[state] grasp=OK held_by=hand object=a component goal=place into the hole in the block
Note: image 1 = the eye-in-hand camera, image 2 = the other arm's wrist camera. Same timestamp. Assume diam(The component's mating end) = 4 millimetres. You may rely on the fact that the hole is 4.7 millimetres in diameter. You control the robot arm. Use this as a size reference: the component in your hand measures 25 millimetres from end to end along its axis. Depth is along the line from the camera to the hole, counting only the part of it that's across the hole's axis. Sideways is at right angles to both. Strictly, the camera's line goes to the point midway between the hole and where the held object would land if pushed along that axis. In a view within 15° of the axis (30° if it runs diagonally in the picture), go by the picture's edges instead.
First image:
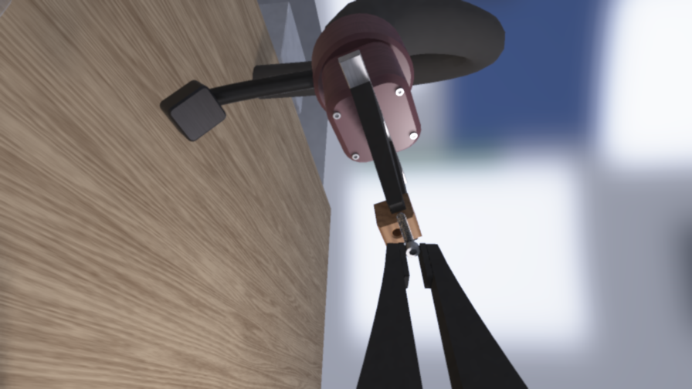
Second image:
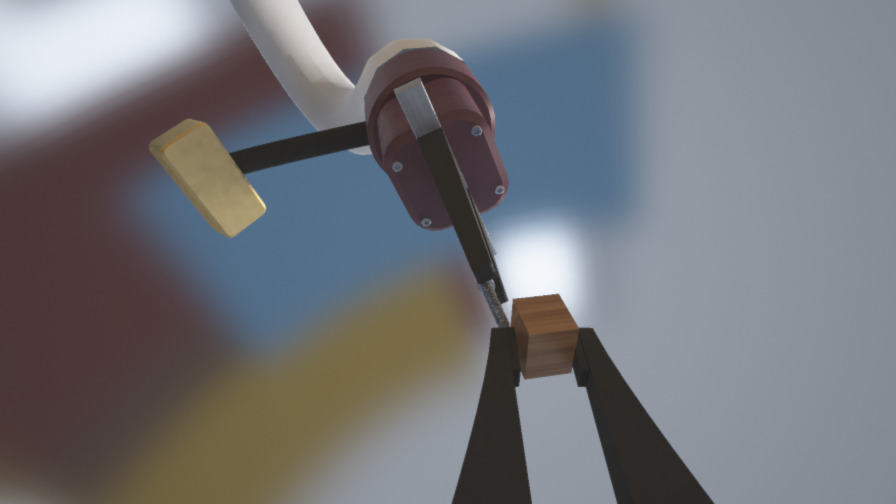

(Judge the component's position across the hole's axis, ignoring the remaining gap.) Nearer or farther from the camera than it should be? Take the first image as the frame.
nearer
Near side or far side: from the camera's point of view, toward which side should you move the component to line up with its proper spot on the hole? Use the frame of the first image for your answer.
Far side
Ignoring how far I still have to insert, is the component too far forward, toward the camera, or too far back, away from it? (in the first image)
It's too far forward.
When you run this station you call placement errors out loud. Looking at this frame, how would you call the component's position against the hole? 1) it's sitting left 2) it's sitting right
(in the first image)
2
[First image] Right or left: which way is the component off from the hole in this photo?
It's off to the right.
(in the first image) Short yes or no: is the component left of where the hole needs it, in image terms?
No
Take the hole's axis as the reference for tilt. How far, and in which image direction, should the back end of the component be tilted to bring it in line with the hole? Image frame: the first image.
3° to the left
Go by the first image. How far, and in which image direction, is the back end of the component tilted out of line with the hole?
3° to the right
